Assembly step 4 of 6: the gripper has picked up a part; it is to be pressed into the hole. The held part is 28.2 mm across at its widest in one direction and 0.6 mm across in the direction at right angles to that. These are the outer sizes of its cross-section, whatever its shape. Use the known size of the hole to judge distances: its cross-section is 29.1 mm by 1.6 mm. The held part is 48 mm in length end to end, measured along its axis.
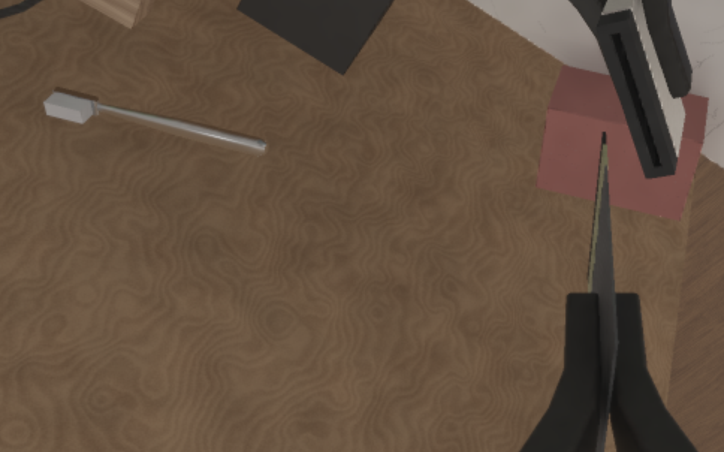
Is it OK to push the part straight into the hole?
No. Swing the part's rear end 10° to the left and 5° away from the viewer, pivoting on its tip. Twist it 22° anticlockwise, as seen from its rear end. Move the part 2.0 mm to the right and 5.6 mm toward the viewer. Then guide it straight in.

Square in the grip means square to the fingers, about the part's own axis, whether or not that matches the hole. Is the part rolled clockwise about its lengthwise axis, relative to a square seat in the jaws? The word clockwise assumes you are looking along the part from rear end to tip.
Yes

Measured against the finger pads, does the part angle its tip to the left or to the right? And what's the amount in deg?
Left, 1°

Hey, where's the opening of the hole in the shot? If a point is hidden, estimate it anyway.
(637, 103)

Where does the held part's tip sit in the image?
(596, 205)

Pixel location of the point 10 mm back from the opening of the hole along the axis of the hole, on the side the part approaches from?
(629, 131)

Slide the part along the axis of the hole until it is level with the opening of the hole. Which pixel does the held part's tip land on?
(619, 125)

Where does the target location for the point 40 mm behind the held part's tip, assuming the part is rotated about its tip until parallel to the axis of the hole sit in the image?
(542, 391)
